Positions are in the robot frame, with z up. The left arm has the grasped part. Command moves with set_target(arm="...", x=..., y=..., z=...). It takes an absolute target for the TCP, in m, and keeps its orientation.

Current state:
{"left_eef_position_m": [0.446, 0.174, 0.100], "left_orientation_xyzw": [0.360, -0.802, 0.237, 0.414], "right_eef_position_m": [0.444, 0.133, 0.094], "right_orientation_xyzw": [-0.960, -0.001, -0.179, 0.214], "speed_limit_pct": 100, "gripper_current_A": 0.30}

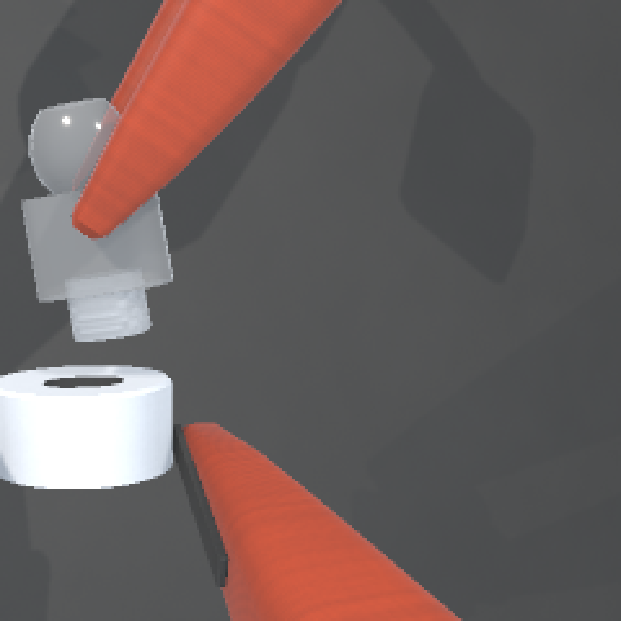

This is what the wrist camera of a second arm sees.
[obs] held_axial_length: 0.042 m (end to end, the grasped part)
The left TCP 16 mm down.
set_target(arm="left", x=0.446, y=0.174, z=0.084)
